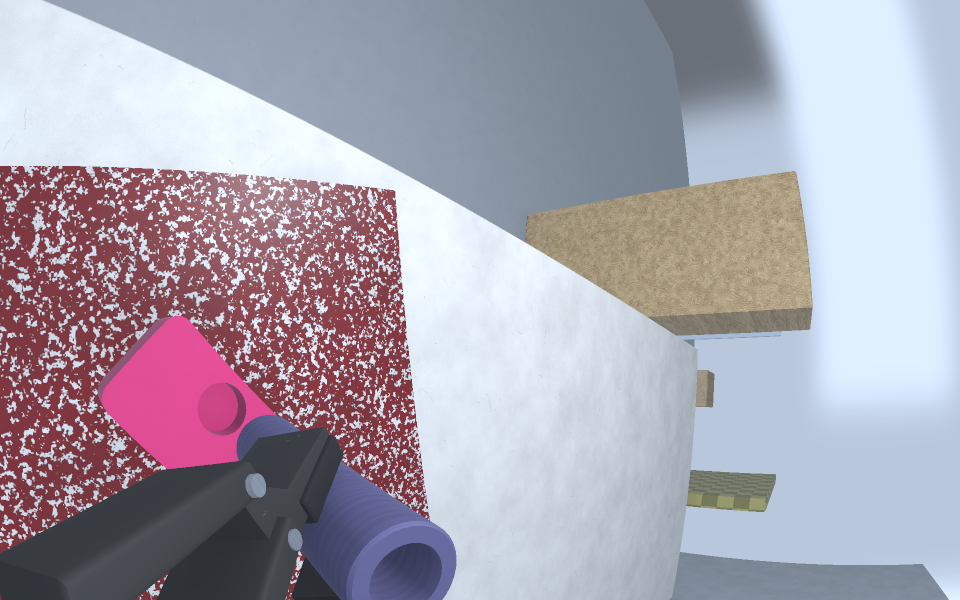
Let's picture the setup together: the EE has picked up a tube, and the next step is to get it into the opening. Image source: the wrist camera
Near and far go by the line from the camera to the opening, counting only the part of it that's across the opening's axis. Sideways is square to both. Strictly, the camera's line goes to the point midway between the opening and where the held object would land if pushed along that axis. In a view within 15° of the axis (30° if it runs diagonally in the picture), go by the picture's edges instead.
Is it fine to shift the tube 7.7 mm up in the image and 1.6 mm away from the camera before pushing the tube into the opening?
Not yet. Tilt the tube's back end 8.2 degrees up in the image and 7.5 degrees away from the camera, pivoting on its tip. Then make that move, and guide it straight in.
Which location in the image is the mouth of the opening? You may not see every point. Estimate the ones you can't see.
(222, 409)
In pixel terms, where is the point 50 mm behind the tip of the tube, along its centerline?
(310, 491)
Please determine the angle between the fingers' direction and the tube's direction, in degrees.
44.4 degrees
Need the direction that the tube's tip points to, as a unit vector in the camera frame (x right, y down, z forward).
[-0.65, 0.00, 0.76]
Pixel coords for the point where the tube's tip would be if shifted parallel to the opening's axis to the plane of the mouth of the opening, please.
(214, 421)
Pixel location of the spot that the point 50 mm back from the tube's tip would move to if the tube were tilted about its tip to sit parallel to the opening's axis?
(335, 477)
